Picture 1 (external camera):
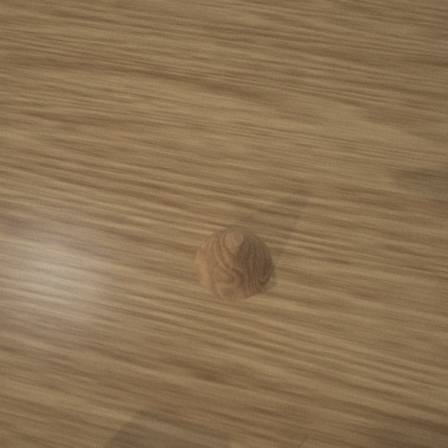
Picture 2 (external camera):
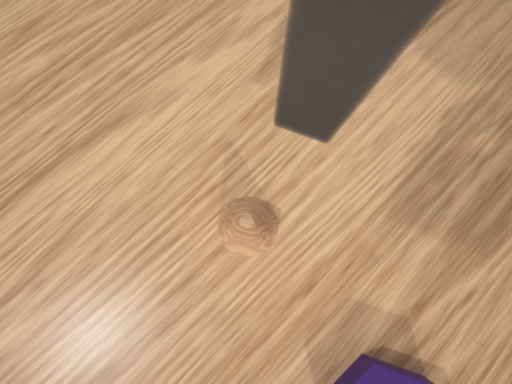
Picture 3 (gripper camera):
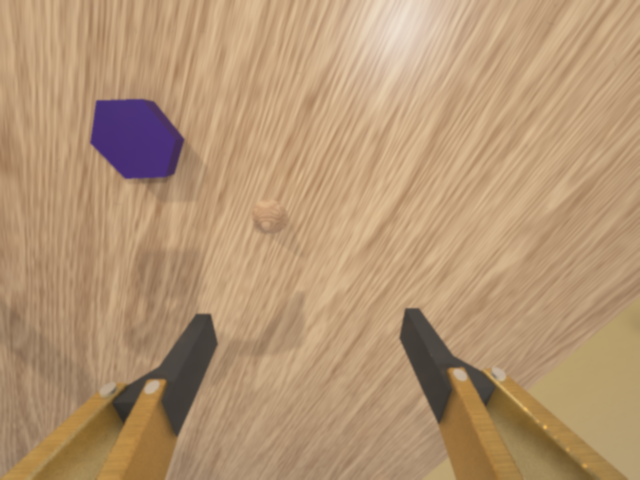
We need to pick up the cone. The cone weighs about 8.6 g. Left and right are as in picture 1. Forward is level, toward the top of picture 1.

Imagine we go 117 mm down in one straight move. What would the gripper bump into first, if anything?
Nothing
